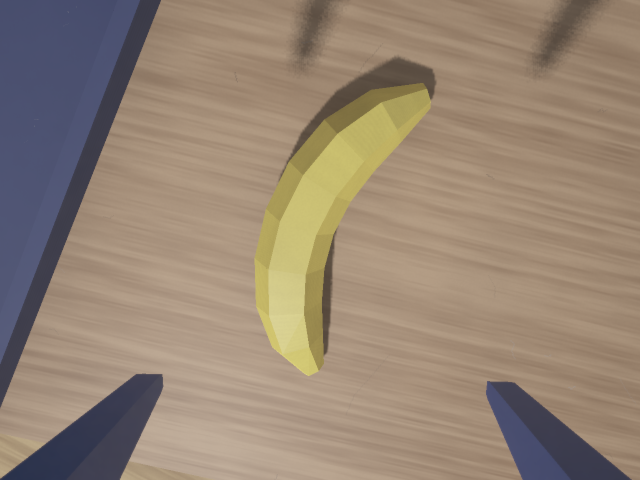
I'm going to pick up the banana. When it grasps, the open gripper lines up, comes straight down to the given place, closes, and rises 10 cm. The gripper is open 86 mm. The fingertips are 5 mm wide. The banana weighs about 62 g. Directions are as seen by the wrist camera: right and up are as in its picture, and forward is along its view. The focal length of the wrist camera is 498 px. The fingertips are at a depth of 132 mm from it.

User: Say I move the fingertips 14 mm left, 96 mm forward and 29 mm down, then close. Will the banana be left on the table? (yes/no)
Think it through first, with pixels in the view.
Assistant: Open fingertips: (198, 384) and (386, 388)
Their height above the table: 13 mm
Way in: clear.
Between the pads: nothing. They close 7 mm to the side of it.
Answer: yes

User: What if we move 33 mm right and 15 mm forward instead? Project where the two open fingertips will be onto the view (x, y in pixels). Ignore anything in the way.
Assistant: (289, 366) and (581, 372)

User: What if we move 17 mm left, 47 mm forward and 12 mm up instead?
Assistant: (157, 311) and (395, 316)

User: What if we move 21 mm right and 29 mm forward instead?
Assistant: (255, 355) and (522, 360)

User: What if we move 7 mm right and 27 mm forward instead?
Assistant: (210, 356) and (479, 362)

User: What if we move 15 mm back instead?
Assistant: (142, 398) and (508, 406)

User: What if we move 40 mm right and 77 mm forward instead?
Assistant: (316, 328) and (521, 332)
